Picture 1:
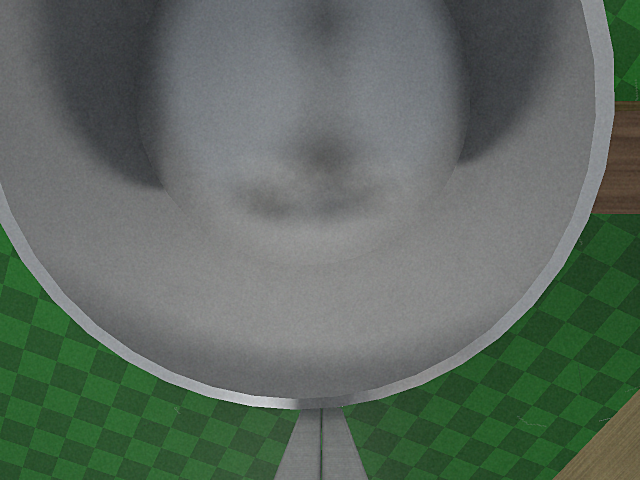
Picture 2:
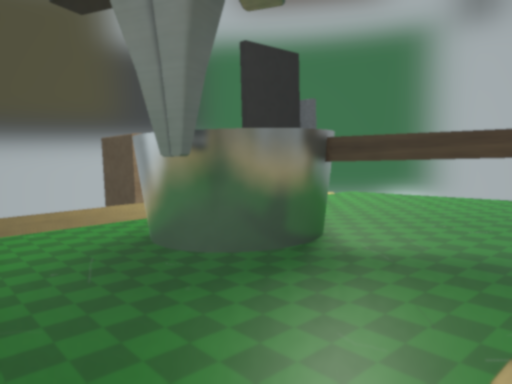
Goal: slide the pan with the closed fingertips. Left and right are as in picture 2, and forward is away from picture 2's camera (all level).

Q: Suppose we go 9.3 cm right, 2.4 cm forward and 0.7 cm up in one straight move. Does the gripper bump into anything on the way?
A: Yes
